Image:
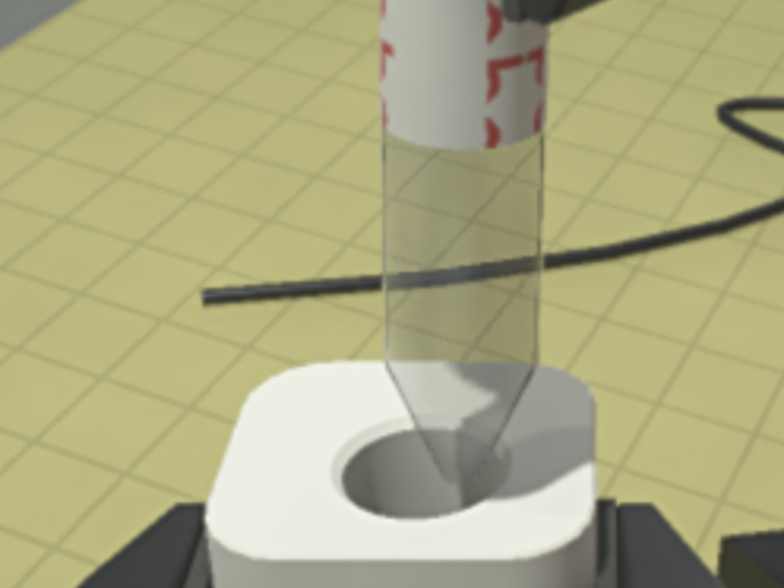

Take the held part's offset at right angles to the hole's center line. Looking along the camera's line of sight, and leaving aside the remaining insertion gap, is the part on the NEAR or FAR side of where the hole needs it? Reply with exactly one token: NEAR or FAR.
NEAR
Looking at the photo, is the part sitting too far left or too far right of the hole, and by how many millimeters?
Too far right, 3.8 mm
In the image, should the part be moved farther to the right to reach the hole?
No
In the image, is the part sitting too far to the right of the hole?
Yes
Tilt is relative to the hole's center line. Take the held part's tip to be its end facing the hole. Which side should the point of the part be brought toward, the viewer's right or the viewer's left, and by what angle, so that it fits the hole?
The viewer's right, 3°
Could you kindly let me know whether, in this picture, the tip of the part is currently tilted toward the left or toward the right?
The tip is tilted toward the left.
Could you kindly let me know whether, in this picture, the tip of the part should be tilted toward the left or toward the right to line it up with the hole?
The tip should be tilted toward the right.
